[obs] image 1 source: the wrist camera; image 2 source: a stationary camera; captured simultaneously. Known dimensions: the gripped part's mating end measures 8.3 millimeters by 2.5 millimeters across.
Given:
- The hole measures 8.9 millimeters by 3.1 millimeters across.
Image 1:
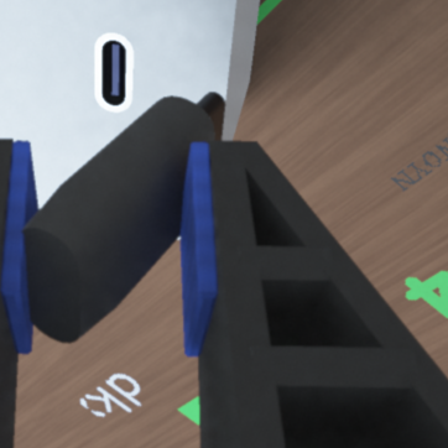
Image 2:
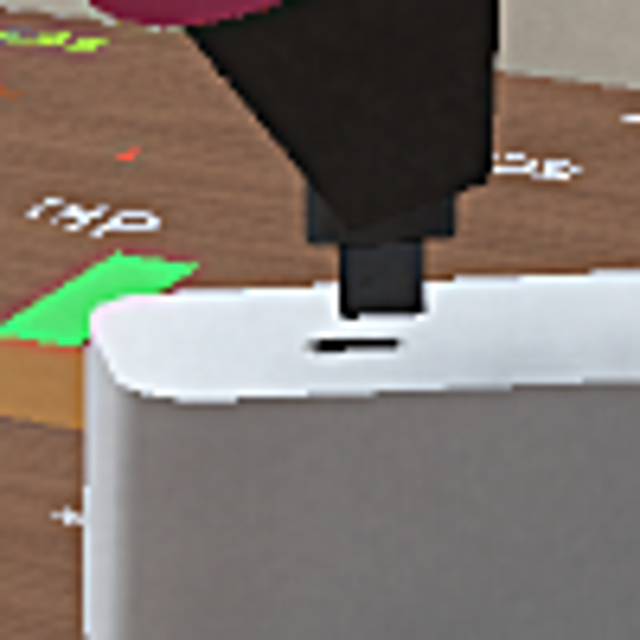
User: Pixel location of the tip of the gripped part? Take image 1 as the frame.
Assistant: [213, 124]
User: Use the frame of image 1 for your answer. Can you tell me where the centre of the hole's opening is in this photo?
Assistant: [113, 73]
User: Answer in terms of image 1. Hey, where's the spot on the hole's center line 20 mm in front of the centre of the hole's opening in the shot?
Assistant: [61, 167]
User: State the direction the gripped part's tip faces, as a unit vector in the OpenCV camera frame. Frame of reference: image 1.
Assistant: [0.55, -0.51, 0.66]
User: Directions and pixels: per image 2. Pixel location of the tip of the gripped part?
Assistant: [383, 316]
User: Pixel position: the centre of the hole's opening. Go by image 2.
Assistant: [353, 345]
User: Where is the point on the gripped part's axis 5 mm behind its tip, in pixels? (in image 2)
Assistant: [382, 263]
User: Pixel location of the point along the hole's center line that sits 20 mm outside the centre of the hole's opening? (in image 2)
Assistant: [363, 146]
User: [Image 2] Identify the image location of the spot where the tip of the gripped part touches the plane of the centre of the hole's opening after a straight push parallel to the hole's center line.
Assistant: [379, 391]
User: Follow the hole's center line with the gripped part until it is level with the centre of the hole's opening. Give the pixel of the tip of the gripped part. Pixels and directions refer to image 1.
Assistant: [224, 91]
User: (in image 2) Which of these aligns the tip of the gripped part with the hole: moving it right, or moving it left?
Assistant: Left
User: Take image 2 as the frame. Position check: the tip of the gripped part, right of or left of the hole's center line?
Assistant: Right
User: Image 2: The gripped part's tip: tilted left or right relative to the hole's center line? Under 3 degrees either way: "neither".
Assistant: Right
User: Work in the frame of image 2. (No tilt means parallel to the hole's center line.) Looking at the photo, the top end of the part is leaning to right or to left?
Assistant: left
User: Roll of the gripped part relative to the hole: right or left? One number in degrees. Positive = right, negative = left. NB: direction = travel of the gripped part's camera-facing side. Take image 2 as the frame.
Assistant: 0.0
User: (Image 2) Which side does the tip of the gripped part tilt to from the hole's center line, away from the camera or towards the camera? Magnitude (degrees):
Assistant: Towards, 16.7 degrees
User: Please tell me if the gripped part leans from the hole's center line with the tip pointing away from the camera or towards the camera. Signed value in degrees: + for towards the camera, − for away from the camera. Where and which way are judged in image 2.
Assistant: 16.7
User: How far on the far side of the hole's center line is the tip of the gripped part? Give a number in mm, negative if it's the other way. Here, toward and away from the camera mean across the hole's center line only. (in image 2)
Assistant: -12.9
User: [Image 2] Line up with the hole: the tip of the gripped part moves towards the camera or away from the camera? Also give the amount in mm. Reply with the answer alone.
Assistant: Away, 12.9 mm
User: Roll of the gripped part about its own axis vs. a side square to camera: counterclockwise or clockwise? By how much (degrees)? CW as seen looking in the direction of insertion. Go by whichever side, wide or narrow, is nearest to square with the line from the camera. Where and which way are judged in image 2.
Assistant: Can't tell exactly from this view: somewhere between 8.0 degrees clockwise and 25.0 degrees counterclockwise. A closer look or another angle would help.
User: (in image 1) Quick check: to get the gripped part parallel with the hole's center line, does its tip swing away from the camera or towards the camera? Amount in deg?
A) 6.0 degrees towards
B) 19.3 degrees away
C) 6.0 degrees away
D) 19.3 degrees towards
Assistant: C
